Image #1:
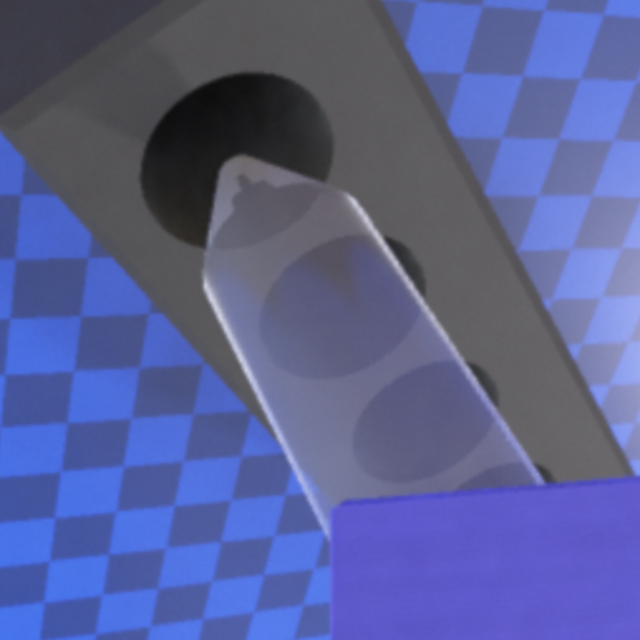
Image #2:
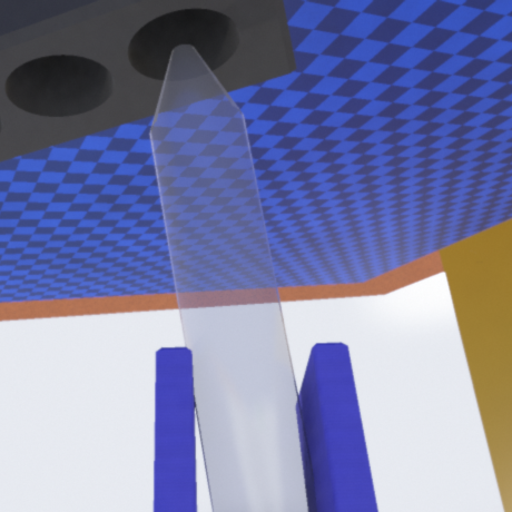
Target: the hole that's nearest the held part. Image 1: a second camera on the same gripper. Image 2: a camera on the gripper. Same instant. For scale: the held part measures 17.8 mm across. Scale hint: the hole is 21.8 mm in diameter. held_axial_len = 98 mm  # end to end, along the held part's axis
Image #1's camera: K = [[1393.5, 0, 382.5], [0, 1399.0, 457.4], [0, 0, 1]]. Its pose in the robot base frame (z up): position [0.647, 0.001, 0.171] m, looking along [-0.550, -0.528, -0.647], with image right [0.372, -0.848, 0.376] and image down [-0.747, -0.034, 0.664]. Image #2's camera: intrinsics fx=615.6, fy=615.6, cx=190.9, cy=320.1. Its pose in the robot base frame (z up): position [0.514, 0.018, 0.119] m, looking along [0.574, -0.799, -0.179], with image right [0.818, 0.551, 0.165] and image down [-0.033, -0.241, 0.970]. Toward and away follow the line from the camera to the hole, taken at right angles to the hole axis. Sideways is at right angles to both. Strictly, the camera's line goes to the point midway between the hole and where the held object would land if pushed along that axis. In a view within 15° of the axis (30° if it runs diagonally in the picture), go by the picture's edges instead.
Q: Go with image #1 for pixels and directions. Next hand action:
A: It's lined up and straight, so push it straight in.
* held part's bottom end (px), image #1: (239, 174)
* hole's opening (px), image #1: (239, 164)
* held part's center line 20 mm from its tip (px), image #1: (302, 283)
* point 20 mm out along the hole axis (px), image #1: (302, 272)
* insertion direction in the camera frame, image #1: [-0.38, -0.66, 0.65]
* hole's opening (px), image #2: (183, 47)
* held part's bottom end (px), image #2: (183, 51)
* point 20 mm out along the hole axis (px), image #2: (201, 143)
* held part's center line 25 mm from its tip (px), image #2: (205, 173)
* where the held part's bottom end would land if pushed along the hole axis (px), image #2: (182, 46)
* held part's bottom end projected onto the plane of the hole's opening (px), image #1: (236, 168)
